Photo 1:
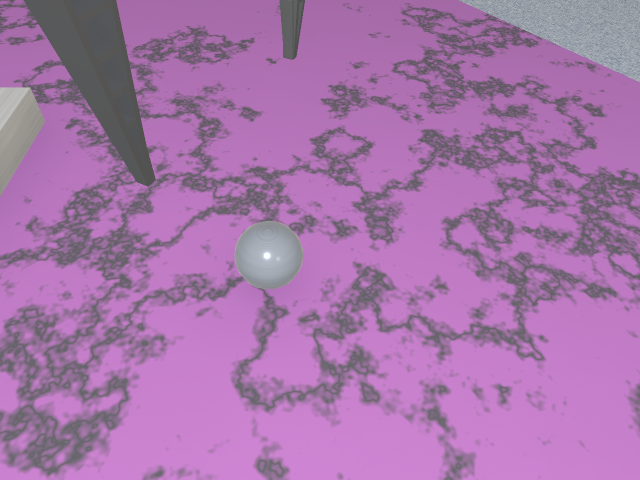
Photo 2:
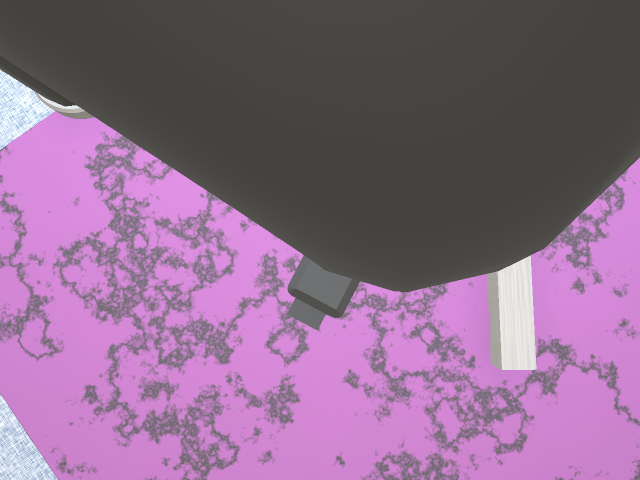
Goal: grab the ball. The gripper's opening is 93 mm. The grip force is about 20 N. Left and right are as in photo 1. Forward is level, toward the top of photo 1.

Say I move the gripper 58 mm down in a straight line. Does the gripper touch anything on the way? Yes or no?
No
